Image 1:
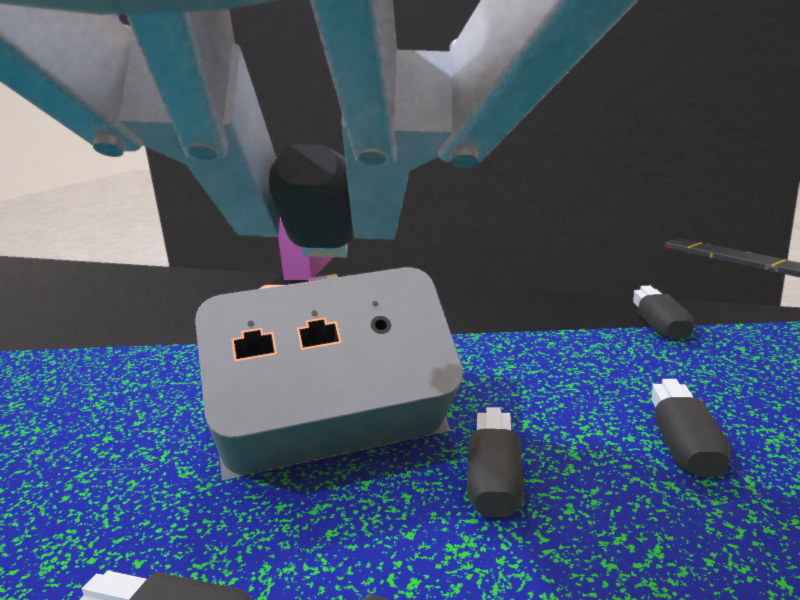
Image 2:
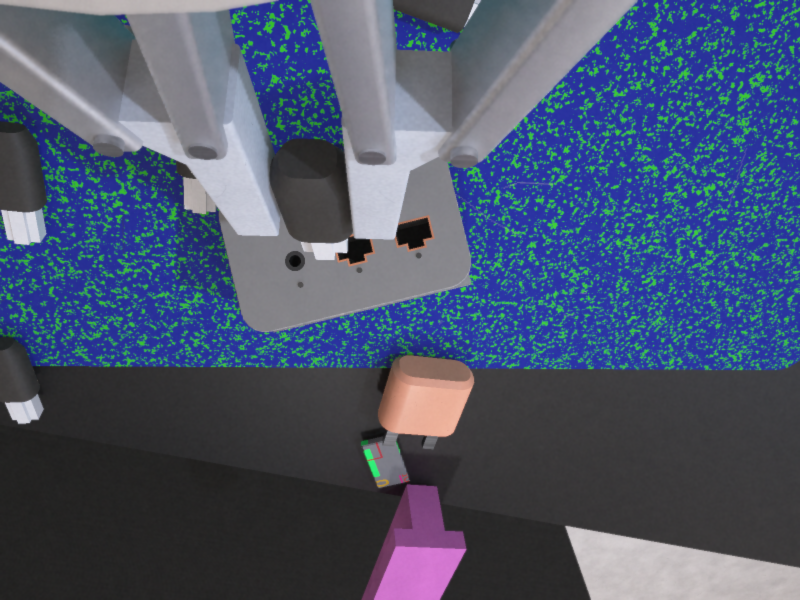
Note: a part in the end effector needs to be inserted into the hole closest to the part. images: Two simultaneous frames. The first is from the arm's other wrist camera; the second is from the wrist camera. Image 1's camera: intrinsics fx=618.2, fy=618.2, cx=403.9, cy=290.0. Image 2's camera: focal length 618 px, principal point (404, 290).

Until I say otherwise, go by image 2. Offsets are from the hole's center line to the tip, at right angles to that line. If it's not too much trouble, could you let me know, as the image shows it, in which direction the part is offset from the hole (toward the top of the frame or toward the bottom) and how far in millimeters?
Toward the bottom of the frame, 2.4 mm
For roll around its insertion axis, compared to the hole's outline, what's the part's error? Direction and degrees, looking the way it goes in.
Clockwise 15°
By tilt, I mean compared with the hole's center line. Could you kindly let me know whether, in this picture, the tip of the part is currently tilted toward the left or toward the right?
The tip is tilted toward the left.
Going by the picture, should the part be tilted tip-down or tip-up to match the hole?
tip-up
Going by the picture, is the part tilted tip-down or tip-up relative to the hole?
tip-down
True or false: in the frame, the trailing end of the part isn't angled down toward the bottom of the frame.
True
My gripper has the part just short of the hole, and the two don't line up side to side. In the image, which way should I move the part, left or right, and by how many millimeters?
Right, 1.4 mm
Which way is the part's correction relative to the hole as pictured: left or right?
Right
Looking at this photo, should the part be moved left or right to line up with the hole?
It should be moved right.
